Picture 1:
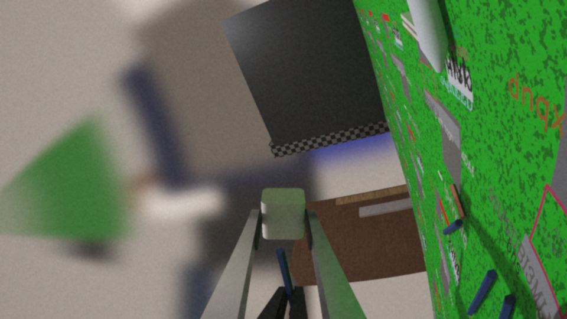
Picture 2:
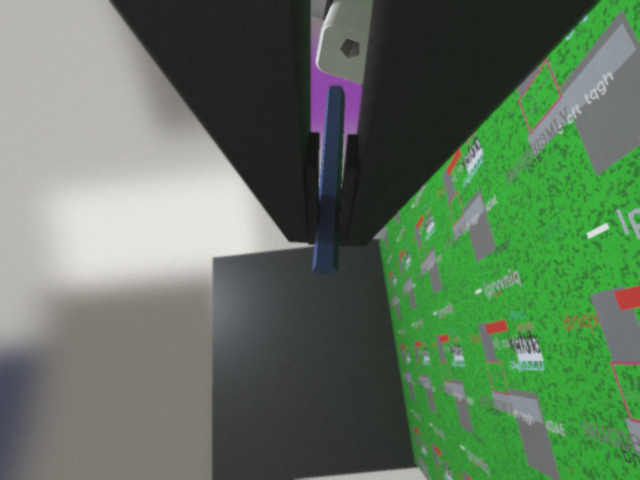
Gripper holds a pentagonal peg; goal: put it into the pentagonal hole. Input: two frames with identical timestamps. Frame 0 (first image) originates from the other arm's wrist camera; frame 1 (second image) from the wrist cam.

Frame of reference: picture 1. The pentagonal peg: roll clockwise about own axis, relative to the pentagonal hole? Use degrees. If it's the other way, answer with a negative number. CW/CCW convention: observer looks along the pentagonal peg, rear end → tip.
-15
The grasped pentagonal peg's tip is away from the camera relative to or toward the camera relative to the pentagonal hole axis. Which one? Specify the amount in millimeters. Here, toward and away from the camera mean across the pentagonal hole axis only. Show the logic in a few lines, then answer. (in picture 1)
Picture 1: tip at [279, 250], pentagonal hole at [280, 234]
Picture 2: tip at [335, 92], pentagonal hole at [350, 48]
Let g be the gap along the axis, d the offset away from picture 1's camera, and s the offset to the right in picture 1
s ≈ -0.2 mm
In picture 1 it looks 12.8 mm out along the axis: 0.78 g - 0.63 d = 12.8
In picture 2 it looks 14.7 mm out along the axis: 0.56 g + 0.83 d - 0.03 s = 14.7
Solving: g = 19.9 mm, d = 4.3 mm
So: Away, 4.3 mm
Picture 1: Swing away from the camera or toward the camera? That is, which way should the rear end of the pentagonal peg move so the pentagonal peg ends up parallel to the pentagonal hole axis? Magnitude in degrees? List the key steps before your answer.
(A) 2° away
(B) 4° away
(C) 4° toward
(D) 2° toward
Tip at [279, 250]
50 mm back along its center line: [289, 292]
If it were straight, that would be at [280, 289]
The difference has a component of 2.9 px toward the camera
At about 0.84 px/mm, that's 2.9 / 0.84 = 3.5 mm
Its rear end leans asin(3.5 / 50) = 4° that way, so its tip points away from the camera
So: B
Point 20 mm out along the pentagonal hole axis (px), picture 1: [280, 254]
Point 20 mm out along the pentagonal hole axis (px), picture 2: [339, 83]
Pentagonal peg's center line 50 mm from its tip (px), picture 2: [329, 203]
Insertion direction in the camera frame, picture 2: [0.24, -0.85, 0.46]
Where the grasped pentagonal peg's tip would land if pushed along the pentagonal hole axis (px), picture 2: [347, 58]
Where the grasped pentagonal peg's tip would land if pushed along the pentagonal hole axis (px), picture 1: [279, 230]
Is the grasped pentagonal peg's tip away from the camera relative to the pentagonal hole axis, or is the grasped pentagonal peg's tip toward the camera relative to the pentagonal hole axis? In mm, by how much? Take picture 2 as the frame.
Away, 4.3 mm
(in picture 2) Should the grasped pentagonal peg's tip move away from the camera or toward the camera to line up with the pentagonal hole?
Toward
